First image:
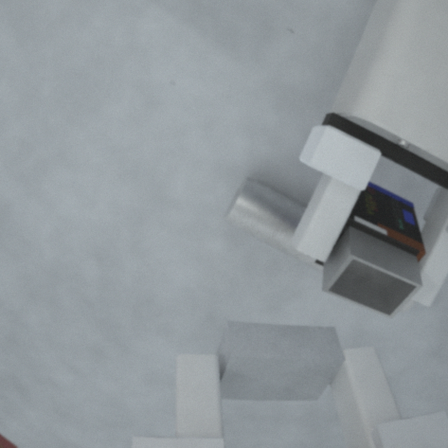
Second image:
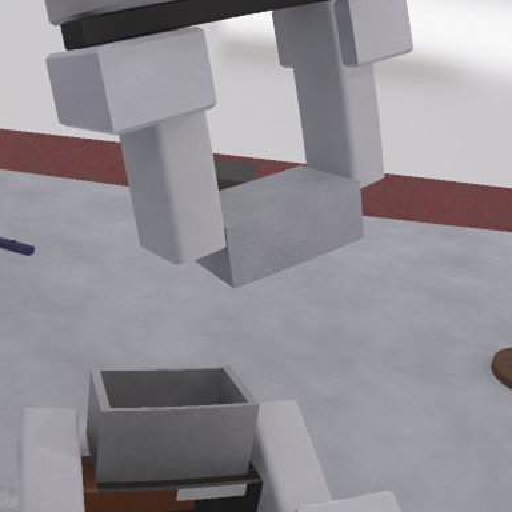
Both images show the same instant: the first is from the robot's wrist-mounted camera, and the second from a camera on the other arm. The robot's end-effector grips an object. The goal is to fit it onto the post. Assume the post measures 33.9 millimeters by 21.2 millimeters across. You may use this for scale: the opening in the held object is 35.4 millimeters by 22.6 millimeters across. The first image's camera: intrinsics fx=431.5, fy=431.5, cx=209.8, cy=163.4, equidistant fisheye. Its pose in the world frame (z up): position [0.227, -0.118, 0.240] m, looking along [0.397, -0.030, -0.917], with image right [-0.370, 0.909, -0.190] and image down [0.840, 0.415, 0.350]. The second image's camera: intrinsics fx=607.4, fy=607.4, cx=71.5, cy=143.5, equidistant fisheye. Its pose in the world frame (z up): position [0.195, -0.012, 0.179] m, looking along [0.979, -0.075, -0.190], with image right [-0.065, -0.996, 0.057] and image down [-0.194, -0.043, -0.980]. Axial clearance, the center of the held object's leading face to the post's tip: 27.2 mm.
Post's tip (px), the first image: (372, 288)
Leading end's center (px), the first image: (272, 347)
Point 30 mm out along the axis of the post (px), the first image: (376, 349)
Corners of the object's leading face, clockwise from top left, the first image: (227, 320), (334, 326), (309, 368), (211, 364)
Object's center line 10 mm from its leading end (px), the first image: (276, 369)
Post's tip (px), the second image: (171, 387)
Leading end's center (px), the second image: (274, 248)
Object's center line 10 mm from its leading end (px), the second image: (270, 211)
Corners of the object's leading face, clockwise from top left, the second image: (187, 256), (306, 215), (363, 238), (233, 289)
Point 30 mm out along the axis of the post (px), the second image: (184, 257)
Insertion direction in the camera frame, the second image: [-0.05, 1.00, 0.06]
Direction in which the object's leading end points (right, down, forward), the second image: [0.21, 0.96, 0.17]
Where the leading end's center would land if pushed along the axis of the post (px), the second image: (262, 348)
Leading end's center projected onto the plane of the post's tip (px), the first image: (281, 294)

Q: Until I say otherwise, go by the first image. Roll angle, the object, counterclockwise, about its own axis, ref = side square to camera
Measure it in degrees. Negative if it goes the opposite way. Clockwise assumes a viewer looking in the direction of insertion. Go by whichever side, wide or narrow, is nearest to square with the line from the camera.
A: -23

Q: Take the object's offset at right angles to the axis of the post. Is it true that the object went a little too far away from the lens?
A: Yes

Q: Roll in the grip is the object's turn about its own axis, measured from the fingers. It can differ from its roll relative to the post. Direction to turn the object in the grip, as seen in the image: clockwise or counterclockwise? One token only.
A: counterclockwise

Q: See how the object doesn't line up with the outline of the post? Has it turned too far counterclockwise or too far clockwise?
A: counterclockwise

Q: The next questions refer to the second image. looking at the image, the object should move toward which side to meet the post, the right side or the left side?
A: the left side
